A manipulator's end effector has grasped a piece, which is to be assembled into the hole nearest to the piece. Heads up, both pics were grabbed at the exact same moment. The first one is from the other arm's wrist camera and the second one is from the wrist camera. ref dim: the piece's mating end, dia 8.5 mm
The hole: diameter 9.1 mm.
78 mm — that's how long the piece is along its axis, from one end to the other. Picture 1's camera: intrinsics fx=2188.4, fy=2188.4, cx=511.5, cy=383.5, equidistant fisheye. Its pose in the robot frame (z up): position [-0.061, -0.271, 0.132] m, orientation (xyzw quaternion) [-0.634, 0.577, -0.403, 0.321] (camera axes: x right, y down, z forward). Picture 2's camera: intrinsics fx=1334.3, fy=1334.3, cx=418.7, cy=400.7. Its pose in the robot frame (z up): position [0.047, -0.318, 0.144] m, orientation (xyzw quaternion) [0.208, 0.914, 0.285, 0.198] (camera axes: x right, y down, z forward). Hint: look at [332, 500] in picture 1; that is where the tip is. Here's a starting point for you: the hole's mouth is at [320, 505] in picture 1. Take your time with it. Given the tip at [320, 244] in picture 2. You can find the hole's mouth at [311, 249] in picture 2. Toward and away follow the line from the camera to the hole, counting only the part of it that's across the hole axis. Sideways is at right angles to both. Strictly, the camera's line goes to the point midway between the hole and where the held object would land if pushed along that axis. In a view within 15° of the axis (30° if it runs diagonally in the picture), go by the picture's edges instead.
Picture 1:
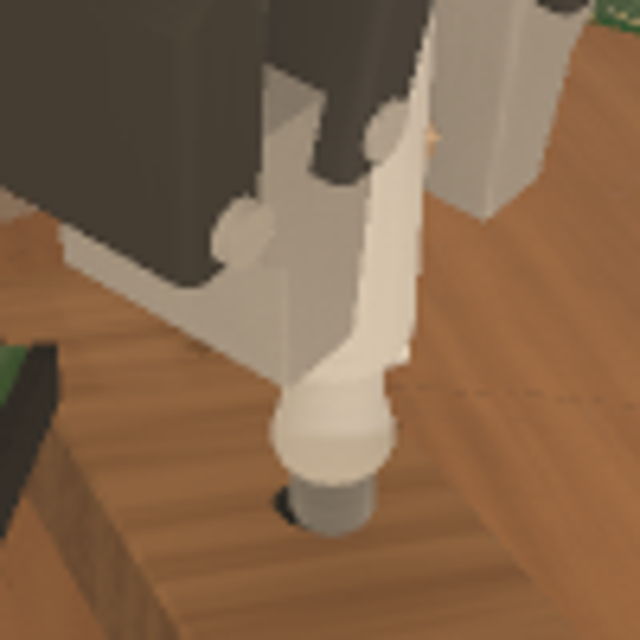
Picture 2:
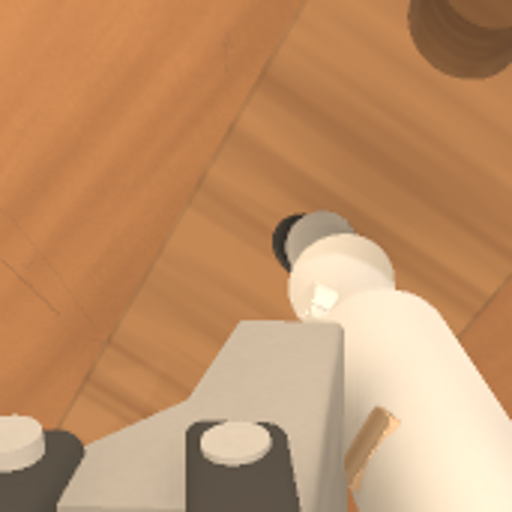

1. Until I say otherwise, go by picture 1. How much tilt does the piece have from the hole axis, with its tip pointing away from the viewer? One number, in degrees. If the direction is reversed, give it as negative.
30
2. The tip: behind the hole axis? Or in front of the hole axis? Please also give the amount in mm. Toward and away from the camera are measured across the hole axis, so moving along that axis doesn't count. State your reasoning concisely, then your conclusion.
Picture 1: tip at [332, 500], hole at [320, 505]
Picture 2: tip at [320, 244], hole at [311, 249]
Let g be the gap along the axis, d the offset away from picture 1's camera, and s the offset to the right in picture 1
s ≈ 1.2 mm
In picture 1 it looks 0.6 mm out along the axis: 0.85 g + 0.53 d = 0.6
In picture 2 it looks 0.7 mm across the axis (right is positive): -0.5 d - 0.87 s = 0.7
Solving: g = 2.9 mm, d = -3.5 mm
Answer: in front, 3.5 mm
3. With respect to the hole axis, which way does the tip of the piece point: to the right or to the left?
right
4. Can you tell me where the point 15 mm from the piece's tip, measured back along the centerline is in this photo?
[333, 426]
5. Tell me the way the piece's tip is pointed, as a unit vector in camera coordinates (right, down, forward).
[-0.07, 0.52, 0.85]
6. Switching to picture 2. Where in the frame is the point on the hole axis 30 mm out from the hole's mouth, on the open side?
[223, 397]
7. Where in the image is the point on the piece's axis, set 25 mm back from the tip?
[361, 322]
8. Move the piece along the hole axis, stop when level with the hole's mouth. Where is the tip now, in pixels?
[328, 232]
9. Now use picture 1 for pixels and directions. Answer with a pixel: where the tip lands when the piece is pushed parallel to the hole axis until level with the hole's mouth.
[330, 524]
